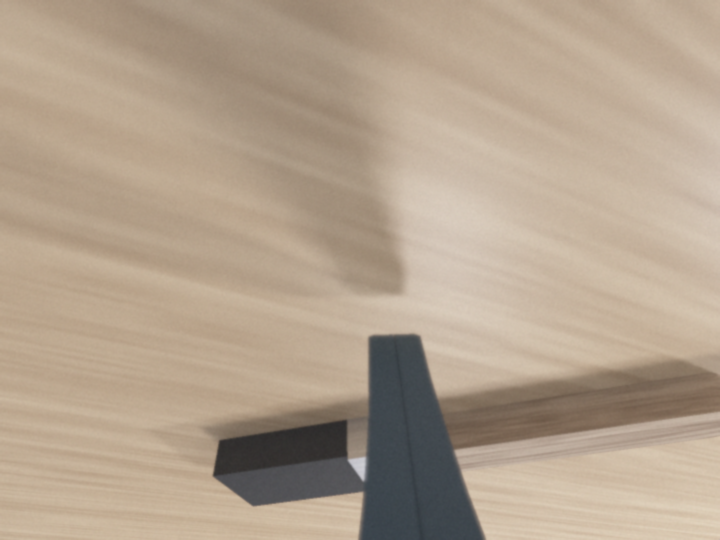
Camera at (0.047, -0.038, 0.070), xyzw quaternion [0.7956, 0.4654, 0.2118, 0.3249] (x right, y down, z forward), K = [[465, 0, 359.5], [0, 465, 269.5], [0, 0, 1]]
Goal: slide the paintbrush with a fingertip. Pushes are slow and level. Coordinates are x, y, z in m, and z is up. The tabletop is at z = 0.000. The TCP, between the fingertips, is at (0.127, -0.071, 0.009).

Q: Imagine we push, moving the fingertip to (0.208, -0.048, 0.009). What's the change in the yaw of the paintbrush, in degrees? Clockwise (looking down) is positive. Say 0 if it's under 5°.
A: 15

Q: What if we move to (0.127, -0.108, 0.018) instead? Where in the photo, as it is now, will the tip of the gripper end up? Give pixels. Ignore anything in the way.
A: (253, 420)
